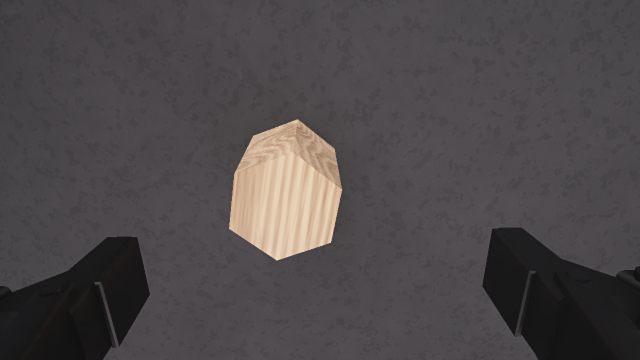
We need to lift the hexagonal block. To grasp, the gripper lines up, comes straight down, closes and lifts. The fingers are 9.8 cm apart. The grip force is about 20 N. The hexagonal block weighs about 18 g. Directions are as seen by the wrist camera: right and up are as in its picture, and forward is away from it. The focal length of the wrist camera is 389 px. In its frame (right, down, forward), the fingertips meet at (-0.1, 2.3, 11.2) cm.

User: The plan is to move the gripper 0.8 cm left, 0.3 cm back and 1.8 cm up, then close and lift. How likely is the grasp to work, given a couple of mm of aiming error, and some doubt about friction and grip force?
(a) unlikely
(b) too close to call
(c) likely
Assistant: a

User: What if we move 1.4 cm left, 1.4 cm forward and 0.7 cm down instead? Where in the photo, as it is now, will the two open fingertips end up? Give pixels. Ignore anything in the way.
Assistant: (120, 279) and (425, 272)

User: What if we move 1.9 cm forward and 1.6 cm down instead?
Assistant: (170, 302) and (462, 295)
